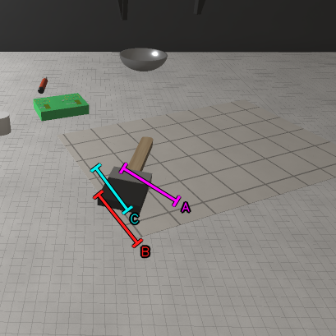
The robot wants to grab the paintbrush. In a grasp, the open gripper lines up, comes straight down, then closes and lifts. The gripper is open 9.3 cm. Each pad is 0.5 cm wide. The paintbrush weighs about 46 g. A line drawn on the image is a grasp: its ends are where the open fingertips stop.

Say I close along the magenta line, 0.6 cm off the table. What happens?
It's held firmly, and lifts cleanly.
